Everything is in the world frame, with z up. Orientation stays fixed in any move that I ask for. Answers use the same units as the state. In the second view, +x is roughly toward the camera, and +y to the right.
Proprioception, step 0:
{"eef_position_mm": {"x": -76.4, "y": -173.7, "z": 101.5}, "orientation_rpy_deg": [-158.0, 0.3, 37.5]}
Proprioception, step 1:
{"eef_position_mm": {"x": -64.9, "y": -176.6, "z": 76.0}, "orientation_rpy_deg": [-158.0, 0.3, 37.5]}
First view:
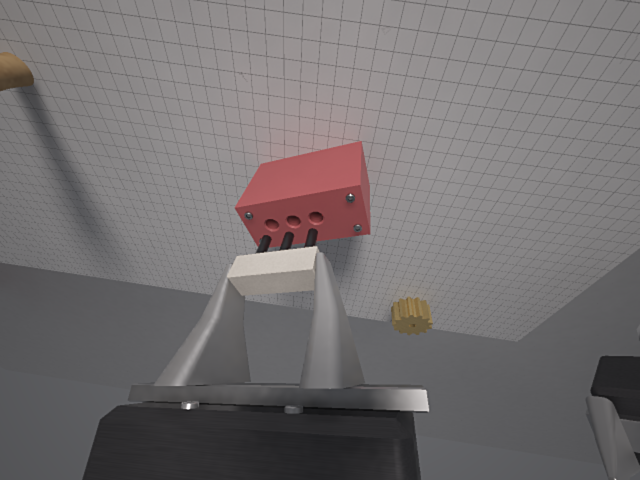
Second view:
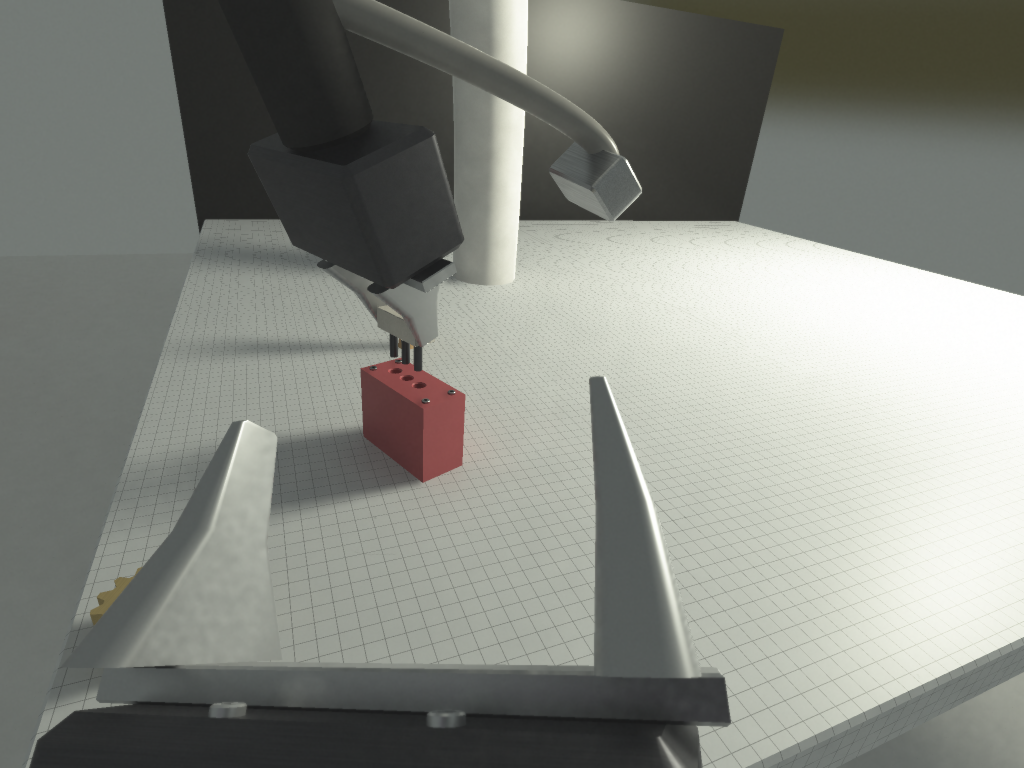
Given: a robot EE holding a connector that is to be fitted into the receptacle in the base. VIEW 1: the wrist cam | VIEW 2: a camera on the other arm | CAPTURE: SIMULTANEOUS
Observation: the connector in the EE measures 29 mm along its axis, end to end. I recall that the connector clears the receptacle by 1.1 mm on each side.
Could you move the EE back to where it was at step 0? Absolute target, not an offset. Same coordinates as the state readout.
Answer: {"x": -76.4, "y": -173.7, "z": 101.5}

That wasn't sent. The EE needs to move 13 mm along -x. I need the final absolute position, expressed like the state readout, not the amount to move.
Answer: {"x": -77.9, "y": -176.6, "z": 76.0}
